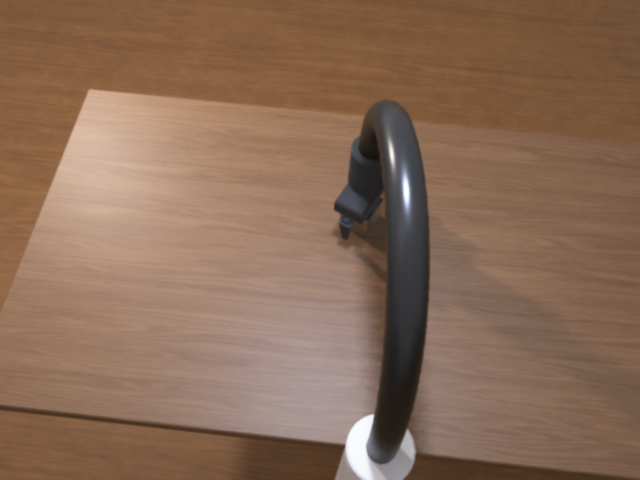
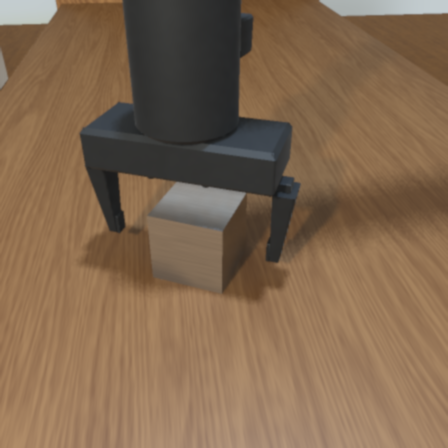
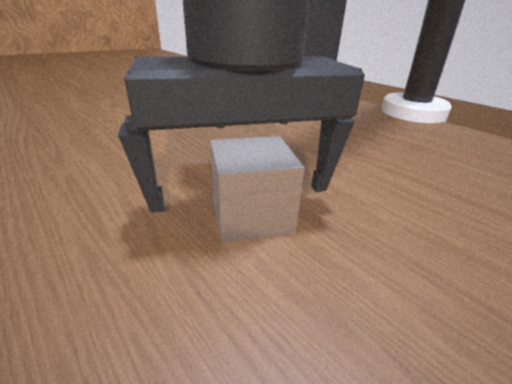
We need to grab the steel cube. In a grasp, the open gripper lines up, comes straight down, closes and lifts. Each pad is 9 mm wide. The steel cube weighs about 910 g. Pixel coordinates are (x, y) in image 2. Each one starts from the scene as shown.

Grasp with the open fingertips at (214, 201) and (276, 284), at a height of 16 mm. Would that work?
No

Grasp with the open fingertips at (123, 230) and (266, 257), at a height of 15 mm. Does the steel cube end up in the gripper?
Yes.

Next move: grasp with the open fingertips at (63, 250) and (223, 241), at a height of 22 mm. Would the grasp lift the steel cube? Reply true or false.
false

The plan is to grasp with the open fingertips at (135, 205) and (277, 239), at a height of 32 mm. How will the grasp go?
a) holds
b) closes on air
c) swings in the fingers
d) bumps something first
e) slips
a

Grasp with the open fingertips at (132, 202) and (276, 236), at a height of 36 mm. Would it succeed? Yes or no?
Yes

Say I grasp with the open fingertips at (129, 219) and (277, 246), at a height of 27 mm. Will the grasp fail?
No
